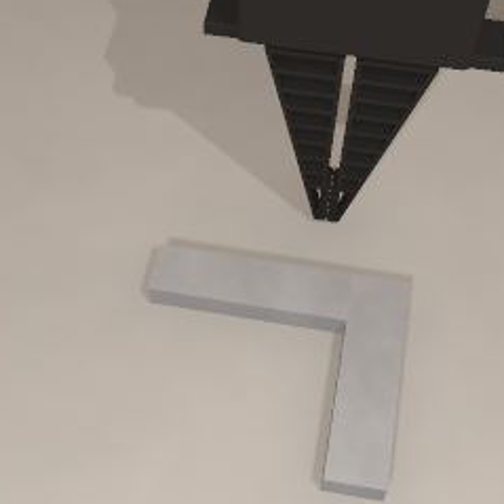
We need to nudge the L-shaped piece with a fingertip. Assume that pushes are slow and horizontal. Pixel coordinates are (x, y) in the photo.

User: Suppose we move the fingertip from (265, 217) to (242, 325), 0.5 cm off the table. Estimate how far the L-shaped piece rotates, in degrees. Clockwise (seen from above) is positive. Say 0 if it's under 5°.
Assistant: -22
